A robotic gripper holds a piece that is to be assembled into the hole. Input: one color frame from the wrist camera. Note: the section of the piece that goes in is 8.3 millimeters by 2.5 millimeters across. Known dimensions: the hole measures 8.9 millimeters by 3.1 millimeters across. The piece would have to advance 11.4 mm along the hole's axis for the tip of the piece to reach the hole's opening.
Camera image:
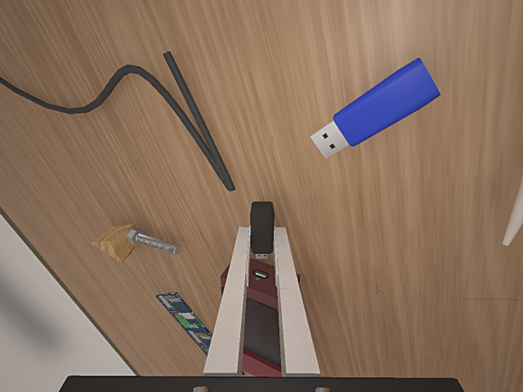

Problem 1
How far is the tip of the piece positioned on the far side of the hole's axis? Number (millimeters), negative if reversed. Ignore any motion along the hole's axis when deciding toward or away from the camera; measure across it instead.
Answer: 2.9

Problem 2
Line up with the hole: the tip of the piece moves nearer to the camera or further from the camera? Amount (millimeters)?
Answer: nearer, 2.9 mm

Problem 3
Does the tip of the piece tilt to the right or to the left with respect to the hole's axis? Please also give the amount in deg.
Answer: left, 1 degree

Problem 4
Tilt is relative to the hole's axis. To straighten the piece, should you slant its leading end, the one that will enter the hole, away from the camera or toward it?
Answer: toward

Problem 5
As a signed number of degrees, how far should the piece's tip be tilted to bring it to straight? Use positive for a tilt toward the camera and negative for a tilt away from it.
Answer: +2°

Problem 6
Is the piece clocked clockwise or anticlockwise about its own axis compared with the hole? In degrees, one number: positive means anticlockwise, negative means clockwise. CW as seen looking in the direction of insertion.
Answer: 24

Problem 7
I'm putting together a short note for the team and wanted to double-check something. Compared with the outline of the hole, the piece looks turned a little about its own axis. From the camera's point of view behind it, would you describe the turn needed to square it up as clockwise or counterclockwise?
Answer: Clockwise
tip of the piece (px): (262, 257)
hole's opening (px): (260, 274)
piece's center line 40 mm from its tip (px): (262, 205)
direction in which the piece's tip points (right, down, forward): [0.00, 0.84, 0.54]
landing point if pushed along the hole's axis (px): (262, 270)
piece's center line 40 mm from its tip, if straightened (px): (261, 203)
